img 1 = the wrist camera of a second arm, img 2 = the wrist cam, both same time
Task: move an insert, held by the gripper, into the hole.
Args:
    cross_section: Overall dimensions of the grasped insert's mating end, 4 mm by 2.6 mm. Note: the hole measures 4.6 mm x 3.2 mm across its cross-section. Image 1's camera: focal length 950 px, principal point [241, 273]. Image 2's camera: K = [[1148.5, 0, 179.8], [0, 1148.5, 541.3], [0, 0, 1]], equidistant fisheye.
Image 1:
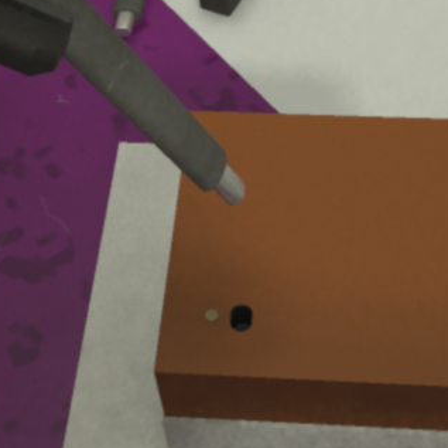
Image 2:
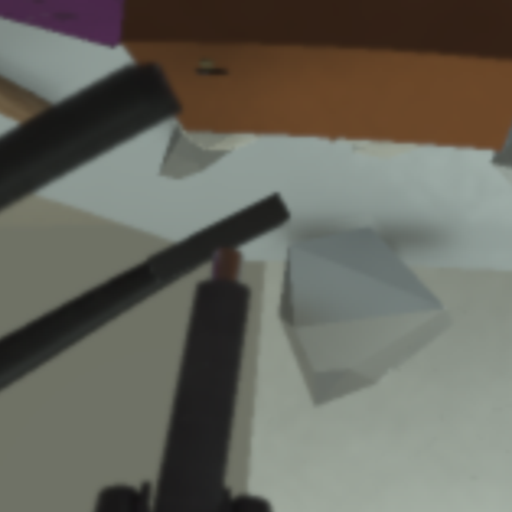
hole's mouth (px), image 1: [241, 317]
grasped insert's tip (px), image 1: [236, 193]
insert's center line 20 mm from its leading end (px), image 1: [143, 99]
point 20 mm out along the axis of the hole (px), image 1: [235, 241]
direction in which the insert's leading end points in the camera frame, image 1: [0.54, 0.50, 0.68]
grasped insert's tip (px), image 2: [229, 254]
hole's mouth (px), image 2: [211, 71]
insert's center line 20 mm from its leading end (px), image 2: [207, 382]
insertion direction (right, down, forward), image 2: [0.08, -0.99, -0.11]
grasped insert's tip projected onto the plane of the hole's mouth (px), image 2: [242, 72]
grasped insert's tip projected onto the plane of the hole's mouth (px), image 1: [243, 294]
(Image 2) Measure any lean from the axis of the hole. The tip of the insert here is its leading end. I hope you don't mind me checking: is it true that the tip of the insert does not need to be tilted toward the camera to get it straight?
No
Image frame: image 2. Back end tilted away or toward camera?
toward
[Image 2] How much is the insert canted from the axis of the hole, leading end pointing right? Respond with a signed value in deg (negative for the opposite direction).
4
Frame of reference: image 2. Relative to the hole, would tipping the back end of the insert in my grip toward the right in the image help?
Yes
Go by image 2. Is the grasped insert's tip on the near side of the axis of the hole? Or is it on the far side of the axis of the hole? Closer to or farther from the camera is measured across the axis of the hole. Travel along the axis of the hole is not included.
near side
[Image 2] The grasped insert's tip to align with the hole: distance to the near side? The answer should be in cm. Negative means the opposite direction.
-0.07
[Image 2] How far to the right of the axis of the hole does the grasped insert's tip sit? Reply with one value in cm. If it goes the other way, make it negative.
0.41
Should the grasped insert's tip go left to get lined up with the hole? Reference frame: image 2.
yes
